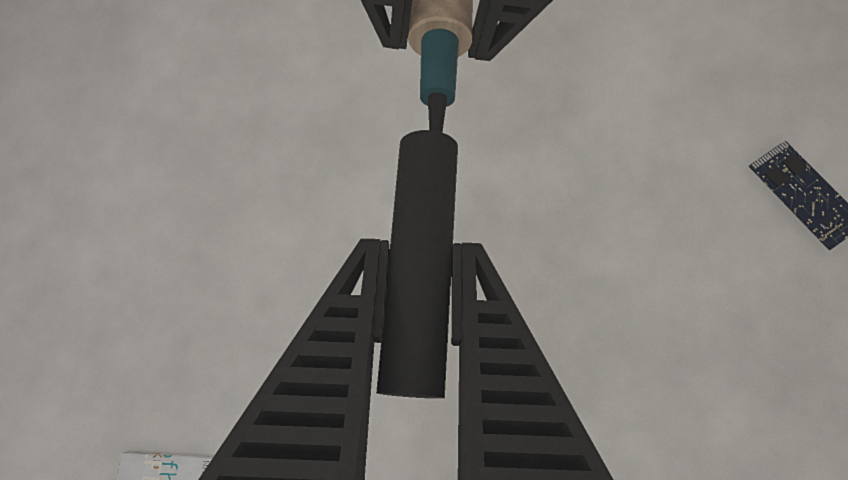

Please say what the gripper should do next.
Shift the held object 1.5 mm right and 0.6 mm farther from the camera. Then guide it straight on.

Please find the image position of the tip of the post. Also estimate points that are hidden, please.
(435, 138)

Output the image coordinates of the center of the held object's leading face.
(428, 144)

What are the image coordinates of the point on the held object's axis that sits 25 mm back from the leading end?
(421, 249)

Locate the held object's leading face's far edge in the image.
(428, 158)

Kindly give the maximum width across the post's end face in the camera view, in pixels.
12

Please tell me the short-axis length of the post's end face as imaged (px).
6

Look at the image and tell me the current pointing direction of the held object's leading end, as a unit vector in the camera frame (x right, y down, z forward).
[0.07, -0.94, 0.33]

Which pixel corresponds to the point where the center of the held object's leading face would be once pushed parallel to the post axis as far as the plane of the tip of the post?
(429, 136)
